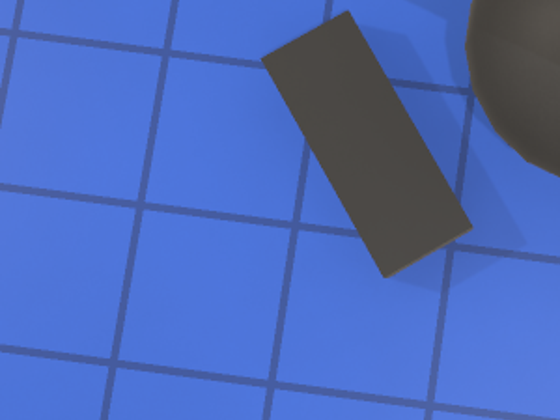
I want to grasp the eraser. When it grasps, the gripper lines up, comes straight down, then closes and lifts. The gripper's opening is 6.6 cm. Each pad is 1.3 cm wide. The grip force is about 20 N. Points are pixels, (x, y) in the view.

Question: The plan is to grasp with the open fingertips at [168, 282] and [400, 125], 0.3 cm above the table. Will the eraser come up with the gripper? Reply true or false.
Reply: false
